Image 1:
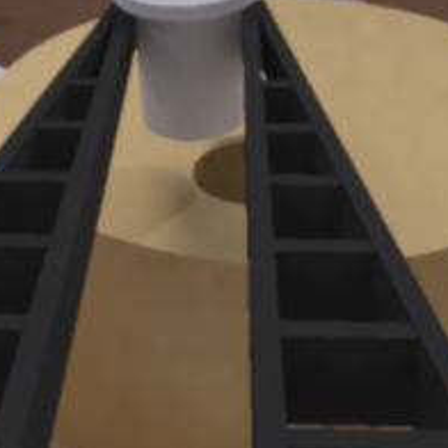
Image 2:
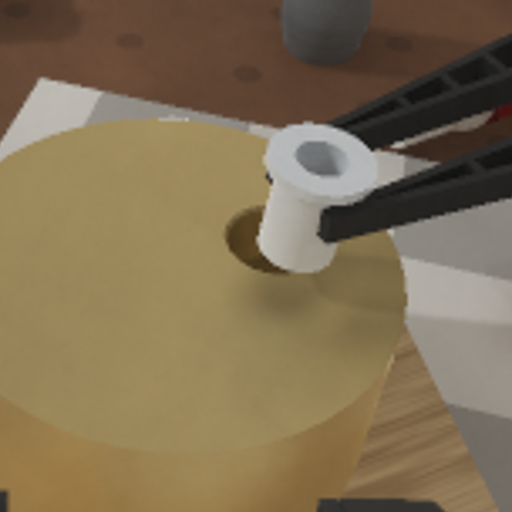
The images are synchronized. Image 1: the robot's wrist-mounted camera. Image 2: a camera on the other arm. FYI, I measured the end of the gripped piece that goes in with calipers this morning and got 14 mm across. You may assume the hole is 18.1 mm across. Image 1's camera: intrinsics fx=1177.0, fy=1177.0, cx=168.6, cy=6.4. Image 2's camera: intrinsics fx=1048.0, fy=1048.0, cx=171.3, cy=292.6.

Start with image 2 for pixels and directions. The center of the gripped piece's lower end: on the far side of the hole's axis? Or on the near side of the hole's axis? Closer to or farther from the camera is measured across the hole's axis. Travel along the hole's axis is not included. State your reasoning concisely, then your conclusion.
Image 2: leading end at (295, 245), hole at (274, 238)
Image 1: leading end at (193, 114), hole at (259, 168)
Let g be the gap along the axis, d the offset away from image 2's camera, and s the offset to the right in image 2
s ≈ 4.0 mm
In image 2 it looks -0.4 mm out along the axis: 0.75 g + 0.67 d - 0.01 s = -0.4
In image 1 it looks 6.9 mm out along the axis: 0.87 g - 0.31 d - 0.38 s = 6.9
Solving: g = 6.8 mm, d = -8.1 mm
So: near side
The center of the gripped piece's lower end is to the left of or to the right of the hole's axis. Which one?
right
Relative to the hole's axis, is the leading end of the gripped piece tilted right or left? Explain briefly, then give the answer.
Leading end at (295, 245)
20 mm back along its center line: (322, 159)
If it were straight, that would be at (314, 158)
The difference has a component of 7.9 px right
At about 6.0 px/mm, that's 7.9 / 6.0 = 1.3 mm
Its top leans asin(1.3 / 20) = 4° that way, so its leading end points left
So: left
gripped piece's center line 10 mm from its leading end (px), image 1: (190, 47)
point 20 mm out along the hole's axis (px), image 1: (261, 30)
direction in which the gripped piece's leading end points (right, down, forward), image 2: [-0.14, 0.68, 0.72]
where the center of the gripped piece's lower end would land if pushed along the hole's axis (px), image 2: (290, 271)
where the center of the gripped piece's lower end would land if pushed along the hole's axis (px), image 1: (193, 158)
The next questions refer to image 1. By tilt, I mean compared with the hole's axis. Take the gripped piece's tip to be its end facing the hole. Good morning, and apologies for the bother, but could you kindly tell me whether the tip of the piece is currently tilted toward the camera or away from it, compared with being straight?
Away
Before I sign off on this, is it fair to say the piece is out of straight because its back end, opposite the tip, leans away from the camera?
No
